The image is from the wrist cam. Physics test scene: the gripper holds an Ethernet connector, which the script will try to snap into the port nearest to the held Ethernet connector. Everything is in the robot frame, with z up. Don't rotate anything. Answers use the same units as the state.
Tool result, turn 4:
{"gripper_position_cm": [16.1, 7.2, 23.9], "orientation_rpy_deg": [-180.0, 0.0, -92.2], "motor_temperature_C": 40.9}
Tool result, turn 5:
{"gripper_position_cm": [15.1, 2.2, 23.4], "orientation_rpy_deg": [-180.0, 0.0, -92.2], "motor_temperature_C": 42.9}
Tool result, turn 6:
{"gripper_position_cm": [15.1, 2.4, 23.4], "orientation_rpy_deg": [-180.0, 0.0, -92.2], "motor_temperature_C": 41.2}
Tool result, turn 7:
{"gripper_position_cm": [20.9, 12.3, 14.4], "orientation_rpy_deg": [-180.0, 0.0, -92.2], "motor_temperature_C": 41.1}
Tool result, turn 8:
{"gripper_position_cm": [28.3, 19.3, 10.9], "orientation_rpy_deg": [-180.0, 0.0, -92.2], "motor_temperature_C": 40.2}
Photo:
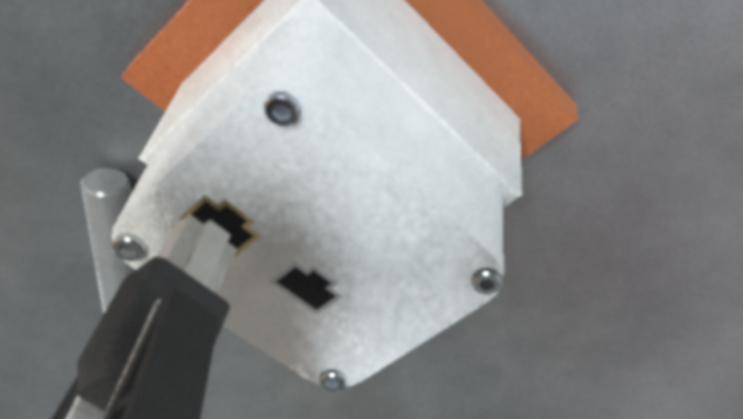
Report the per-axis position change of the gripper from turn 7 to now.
[7.4, 7.0, -3.5]
